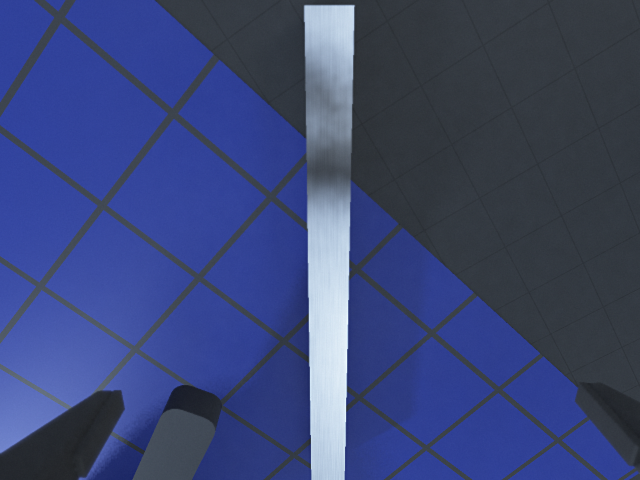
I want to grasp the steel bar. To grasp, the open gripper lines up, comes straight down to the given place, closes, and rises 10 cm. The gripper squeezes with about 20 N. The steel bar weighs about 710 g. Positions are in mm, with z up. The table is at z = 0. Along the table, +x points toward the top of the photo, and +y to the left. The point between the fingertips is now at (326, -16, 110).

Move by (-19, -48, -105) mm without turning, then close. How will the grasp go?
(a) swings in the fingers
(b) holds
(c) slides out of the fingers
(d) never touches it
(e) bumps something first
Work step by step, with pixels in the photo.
Open fingertips: (316, 279) and (538, 277)
Their height above the table: 5 mm
Way in: a finger hits the steel bar at (316, 300).
Answer: e
